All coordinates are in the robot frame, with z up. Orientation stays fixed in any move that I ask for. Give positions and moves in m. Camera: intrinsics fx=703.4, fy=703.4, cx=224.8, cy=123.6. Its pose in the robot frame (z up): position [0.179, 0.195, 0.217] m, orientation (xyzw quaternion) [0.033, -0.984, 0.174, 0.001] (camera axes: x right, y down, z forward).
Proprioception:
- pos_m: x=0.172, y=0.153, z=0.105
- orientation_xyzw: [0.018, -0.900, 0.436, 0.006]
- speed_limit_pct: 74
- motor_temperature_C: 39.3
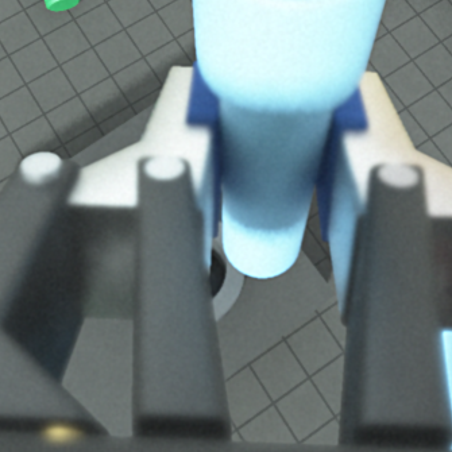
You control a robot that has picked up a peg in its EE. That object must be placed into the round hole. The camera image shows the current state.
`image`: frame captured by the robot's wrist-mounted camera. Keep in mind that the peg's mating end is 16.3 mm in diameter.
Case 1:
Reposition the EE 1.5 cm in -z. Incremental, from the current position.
x=0.000, y=0.000, z=-0.015
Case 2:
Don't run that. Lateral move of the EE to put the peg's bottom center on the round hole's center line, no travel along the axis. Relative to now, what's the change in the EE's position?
x=0.017, y=0.002, z=0.000
